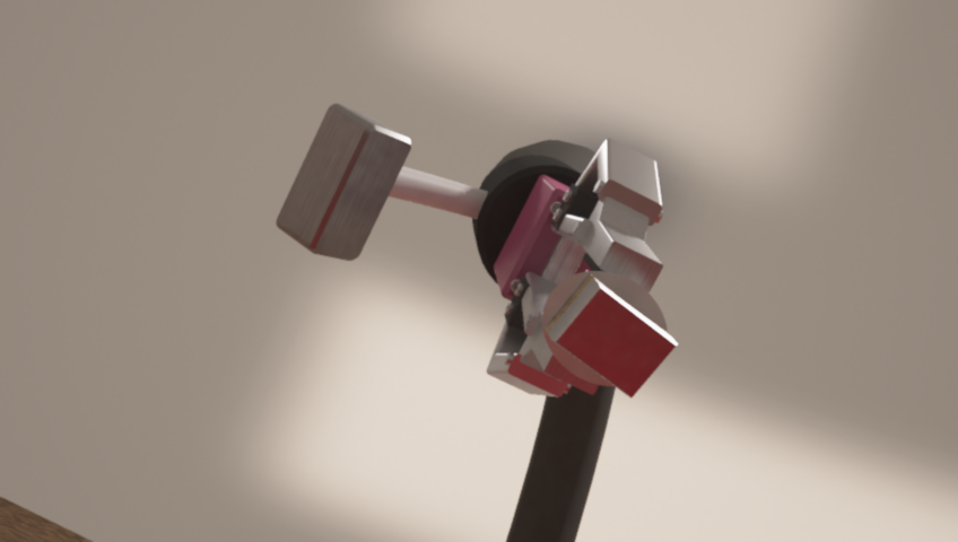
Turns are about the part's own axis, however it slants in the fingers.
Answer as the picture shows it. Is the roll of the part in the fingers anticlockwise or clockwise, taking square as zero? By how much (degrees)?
11.6° clockwise
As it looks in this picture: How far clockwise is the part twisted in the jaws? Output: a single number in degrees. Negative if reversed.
11.6
